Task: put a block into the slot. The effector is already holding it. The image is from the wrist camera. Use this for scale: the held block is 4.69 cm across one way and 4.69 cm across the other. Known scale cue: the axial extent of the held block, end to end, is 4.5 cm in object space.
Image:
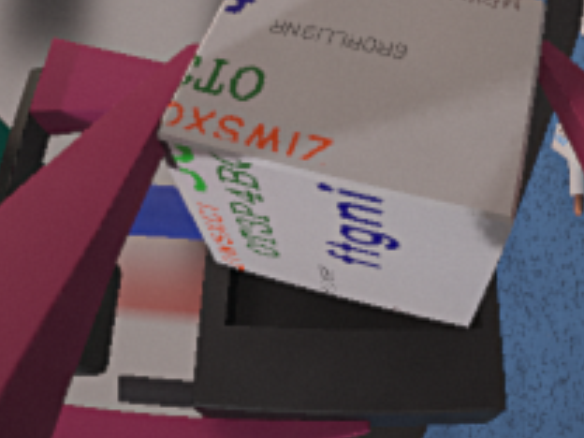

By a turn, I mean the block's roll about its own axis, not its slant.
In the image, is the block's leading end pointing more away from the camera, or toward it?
Away
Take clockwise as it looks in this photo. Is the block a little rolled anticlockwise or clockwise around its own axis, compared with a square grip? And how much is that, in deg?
15.4° clockwise
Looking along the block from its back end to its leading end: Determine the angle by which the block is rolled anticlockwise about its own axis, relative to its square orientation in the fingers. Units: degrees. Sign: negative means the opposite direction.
-15.4
